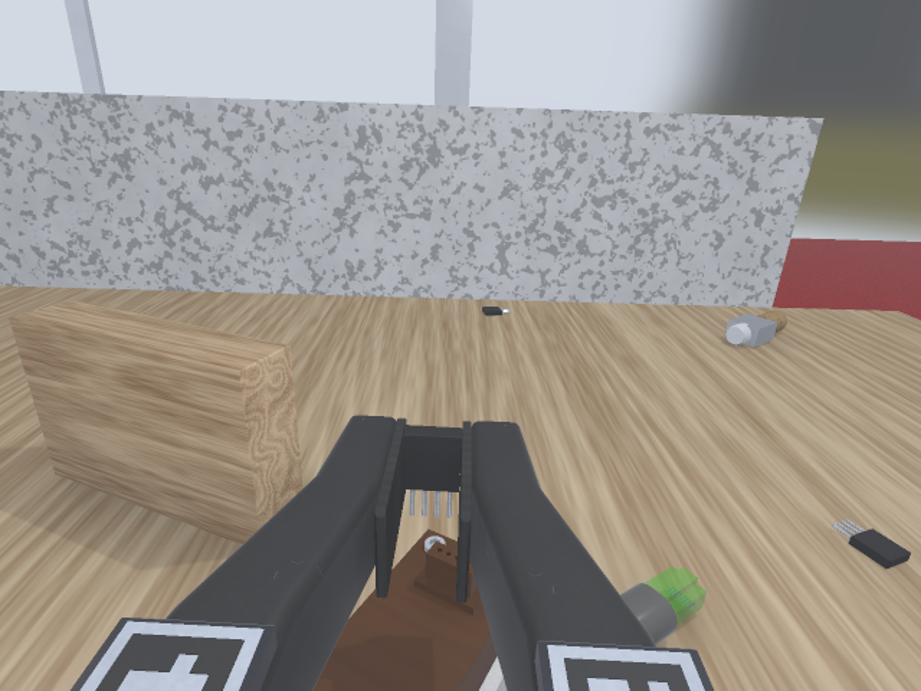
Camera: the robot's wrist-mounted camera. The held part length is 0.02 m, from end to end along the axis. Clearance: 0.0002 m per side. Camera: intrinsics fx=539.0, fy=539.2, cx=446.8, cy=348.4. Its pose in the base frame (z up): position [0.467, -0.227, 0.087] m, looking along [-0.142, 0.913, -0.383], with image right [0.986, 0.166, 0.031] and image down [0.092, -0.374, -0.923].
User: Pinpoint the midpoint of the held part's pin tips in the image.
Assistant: [430, 515]
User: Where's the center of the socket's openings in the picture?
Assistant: [453, 555]
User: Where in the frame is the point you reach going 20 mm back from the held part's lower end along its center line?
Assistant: [433, 432]
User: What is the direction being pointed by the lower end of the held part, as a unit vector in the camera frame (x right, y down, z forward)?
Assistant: [-0.04, 0.92, 0.40]
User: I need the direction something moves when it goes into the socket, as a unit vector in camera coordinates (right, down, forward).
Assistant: [-0.03, 0.92, 0.38]
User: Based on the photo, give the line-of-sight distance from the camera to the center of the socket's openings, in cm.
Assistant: 14.0 cm
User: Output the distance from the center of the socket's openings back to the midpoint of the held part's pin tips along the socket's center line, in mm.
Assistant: 21.8 mm
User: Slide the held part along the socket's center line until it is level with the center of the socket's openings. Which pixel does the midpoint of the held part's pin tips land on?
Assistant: [428, 594]
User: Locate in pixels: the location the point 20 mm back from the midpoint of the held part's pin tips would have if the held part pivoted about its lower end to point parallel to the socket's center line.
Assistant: [432, 431]
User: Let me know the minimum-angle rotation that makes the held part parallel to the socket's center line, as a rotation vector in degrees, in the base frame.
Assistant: [-1, -1, 0]
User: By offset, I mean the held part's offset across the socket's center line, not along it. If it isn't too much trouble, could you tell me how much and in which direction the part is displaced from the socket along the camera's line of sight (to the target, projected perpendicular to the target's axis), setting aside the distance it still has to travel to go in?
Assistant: 12.0 mm toward the camera
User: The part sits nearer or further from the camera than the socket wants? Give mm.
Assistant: Nearer, 12.0 mm.
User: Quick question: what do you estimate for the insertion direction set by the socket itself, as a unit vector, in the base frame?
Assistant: [0.00, 0.00, -1.00]
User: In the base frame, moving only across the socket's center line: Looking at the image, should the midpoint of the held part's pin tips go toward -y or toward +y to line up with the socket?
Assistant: +y
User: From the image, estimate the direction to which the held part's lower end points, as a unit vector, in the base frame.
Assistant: [-0.01, 0.01, -1.00]
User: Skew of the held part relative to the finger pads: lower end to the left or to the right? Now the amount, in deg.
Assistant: left, 1°
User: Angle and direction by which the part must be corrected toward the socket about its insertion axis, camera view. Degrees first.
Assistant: 27° clockwise
